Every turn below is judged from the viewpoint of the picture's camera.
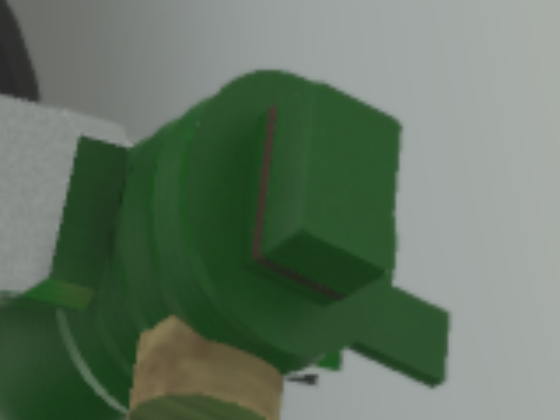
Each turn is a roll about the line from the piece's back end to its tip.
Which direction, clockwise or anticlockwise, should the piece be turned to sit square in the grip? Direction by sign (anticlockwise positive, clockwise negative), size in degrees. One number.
11
